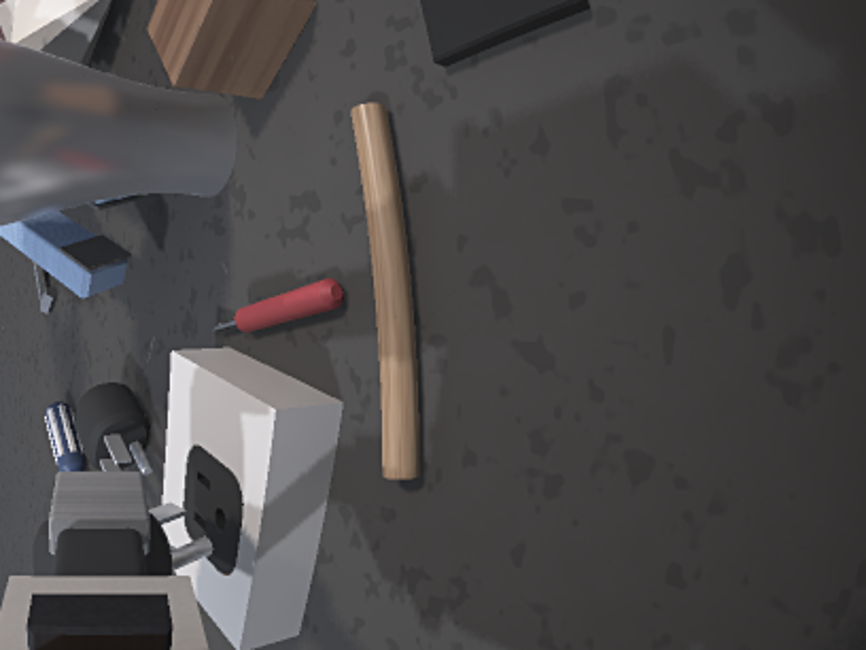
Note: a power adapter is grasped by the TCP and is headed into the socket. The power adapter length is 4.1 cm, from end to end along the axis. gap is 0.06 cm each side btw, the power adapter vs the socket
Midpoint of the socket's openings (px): (210, 509)
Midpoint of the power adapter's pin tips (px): (192, 536)
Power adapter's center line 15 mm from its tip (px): (146, 555)
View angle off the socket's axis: 63°
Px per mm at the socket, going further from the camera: 1.6
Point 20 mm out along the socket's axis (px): (142, 520)
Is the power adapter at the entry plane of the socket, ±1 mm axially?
No
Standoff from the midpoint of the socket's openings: 9.1 mm
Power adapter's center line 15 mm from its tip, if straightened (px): (138, 546)
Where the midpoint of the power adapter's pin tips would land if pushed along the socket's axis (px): (222, 531)
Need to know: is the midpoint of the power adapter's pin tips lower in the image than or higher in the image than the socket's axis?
Lower
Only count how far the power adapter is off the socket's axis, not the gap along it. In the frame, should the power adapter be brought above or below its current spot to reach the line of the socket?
Above
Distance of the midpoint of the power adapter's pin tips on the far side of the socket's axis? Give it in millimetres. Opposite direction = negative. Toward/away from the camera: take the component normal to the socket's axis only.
-5.3
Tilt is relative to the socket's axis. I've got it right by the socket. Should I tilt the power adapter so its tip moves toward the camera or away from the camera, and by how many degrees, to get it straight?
Tip toward the camera, 13°
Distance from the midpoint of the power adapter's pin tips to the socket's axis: 8.3 mm
